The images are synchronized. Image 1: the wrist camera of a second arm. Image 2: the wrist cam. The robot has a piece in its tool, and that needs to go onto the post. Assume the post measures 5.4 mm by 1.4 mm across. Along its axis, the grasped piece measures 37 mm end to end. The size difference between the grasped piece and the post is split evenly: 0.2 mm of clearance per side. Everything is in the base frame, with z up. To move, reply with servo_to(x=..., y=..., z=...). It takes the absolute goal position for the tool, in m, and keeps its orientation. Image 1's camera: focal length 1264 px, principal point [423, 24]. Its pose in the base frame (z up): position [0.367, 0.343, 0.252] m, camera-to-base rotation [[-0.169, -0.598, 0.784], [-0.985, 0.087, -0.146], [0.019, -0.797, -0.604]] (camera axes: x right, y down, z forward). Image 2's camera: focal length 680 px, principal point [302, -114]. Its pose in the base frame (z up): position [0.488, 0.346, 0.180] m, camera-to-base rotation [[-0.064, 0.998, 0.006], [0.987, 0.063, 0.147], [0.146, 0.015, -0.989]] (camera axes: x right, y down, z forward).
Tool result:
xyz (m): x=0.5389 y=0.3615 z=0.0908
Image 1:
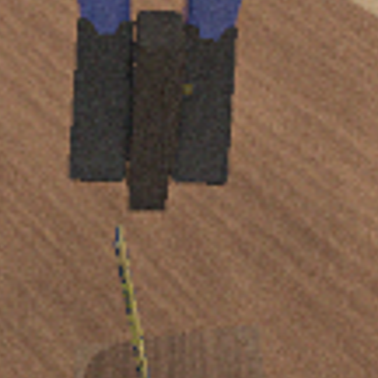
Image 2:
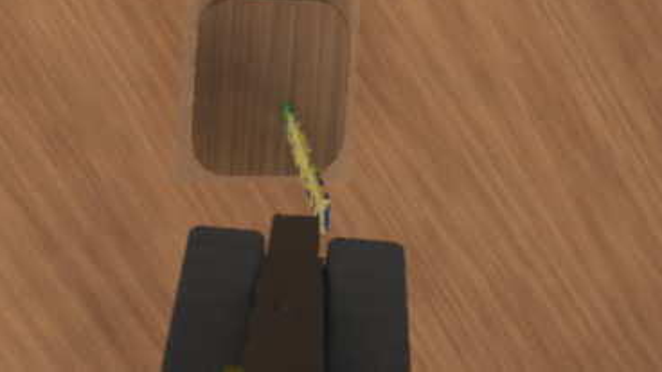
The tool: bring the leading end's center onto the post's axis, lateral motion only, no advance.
servo_to(x=0.5397, y=0.3678, z=0.0908)

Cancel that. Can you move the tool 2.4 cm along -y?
servo_to(x=0.5389, y=0.3375, z=0.0908)
